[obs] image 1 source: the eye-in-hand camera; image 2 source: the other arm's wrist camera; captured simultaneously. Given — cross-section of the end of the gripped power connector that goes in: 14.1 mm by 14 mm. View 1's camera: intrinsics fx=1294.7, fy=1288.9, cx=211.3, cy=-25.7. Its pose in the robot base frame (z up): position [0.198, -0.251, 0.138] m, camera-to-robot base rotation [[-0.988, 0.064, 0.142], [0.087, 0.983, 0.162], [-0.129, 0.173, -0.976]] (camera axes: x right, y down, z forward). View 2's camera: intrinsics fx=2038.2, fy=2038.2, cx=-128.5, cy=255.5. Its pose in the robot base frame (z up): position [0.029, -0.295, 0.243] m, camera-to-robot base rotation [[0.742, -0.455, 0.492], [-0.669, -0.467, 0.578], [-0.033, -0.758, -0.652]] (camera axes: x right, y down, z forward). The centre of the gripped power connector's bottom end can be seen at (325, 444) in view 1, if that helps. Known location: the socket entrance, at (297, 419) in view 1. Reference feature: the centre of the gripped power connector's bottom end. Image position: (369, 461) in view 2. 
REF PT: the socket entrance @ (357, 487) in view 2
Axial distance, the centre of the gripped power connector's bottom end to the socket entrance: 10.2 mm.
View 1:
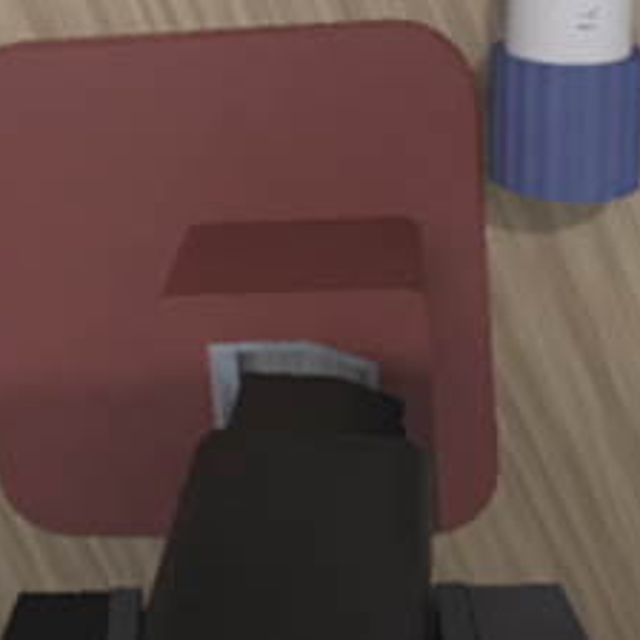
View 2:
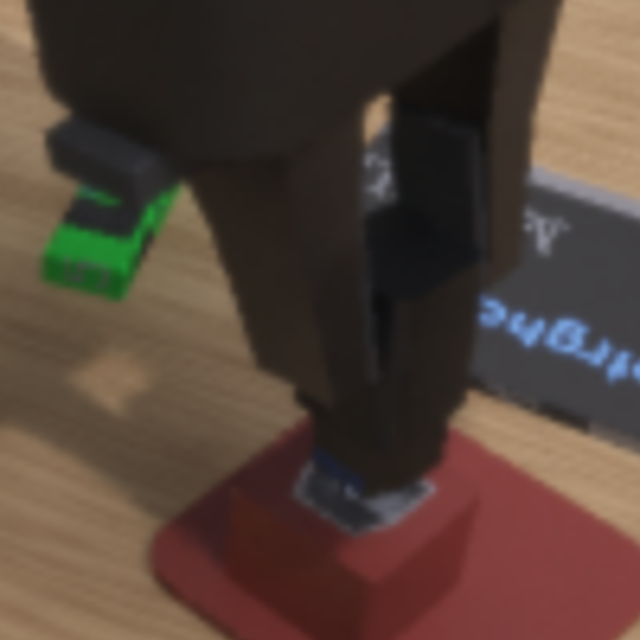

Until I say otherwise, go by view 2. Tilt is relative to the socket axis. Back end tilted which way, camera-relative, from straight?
Away from the camera.
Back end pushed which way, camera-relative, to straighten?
Toward the camera.
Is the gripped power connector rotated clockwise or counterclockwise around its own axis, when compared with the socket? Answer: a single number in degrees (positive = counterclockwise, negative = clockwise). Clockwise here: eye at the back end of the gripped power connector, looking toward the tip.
-3
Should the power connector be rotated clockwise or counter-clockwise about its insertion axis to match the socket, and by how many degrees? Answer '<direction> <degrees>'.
counter-clockwise 3
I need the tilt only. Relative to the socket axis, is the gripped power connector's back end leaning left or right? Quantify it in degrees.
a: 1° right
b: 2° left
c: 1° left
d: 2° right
b
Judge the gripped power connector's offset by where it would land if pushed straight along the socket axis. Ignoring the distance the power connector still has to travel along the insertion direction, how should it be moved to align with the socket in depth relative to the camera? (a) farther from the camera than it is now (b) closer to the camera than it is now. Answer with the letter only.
a
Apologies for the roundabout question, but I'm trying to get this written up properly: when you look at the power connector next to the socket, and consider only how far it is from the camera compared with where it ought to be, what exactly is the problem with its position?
It's too close to the camera
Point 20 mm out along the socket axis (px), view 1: (281, 544)
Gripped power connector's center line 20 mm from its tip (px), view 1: (302, 604)
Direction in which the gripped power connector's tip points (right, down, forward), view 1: [0.17, -0.24, 0.96]
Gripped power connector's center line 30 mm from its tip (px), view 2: (393, 291)
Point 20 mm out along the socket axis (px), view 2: (375, 388)
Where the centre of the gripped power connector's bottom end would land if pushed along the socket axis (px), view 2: (360, 511)
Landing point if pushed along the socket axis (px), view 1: (329, 388)
